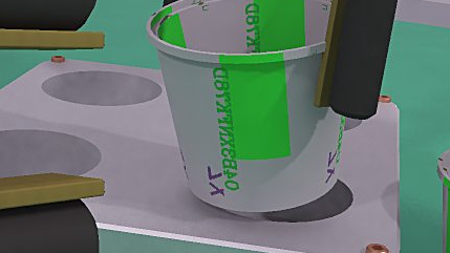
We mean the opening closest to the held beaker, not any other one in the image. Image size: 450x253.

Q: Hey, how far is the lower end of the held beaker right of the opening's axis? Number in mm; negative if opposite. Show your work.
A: Leading end at (262, 173), opening at (275, 188)
Gap along the axis ≈ 5.5 mm
Pushed straight in, it lands at (260, 193)
Its miss has a component of 13.9 px left
Scale that way ≈ 3.81 px/mm
Offset = 13.9 / 3.81 = 3.6 mm
=> -3.6
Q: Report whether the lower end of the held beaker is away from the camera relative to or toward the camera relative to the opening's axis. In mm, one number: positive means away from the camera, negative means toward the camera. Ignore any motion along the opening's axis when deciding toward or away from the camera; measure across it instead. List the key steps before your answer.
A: Leading end at (262, 173), opening at (275, 188)
Gap along the axis ≈ 5.5 mm
Pushed straight in, it lands at (260, 193)
Its miss has a component of 5.7 px toward the camera
Scale that way ≈ 1.47 px/mm
Offset = 5.7 / 1.47 = 3.9 mm
=> -3.9
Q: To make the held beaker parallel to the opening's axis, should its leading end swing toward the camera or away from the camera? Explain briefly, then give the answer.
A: Leading end at (262, 173)
30 mm back along its center line: (256, 65)
If it were straight, that would be at (272, 62)
The difference has a component of 3.5 px toward the camera
At about 1.02 px/mm, that's 3.5 / 1.02 = 3.4 mm
Its top leans asin(3.4 / 30) = 7° that way, so its leading end points away from the camera
=> toward
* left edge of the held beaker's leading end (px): (188, 175)
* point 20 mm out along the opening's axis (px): (282, 117)
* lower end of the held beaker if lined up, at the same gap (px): (277, 169)
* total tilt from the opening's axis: 10 degrees
